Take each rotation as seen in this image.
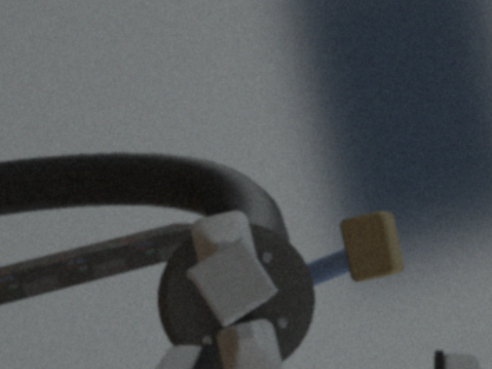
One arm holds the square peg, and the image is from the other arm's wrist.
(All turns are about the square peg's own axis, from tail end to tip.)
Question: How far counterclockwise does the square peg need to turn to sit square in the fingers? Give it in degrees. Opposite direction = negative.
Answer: -20
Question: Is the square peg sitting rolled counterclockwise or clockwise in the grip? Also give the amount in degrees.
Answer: 20° counterclockwise
